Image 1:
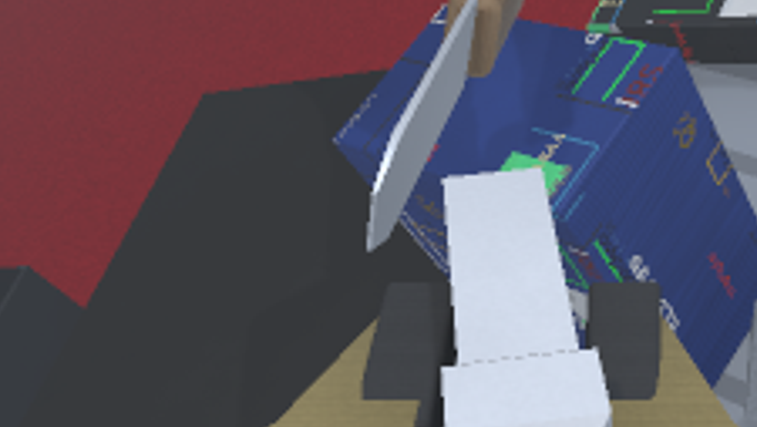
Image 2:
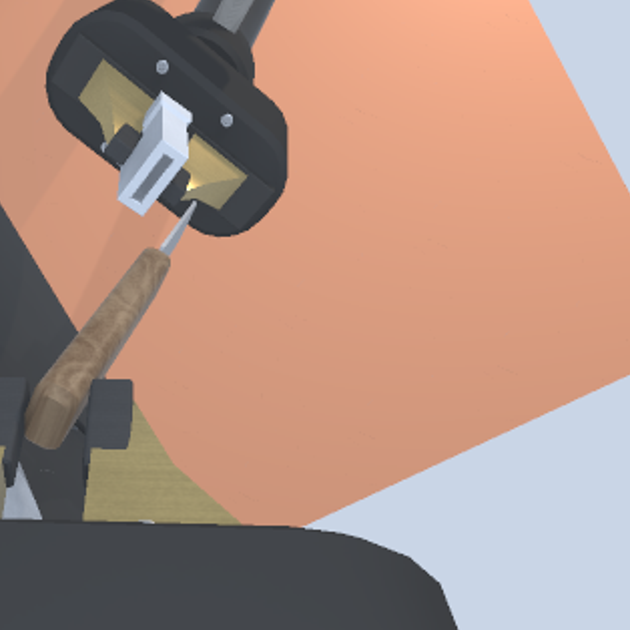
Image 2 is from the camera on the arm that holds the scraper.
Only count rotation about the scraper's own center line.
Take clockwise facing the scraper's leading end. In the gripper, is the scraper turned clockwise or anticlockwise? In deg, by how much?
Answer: anticlockwise, 22.1 degrees

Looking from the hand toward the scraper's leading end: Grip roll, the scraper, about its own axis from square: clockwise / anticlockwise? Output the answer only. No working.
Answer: clockwise
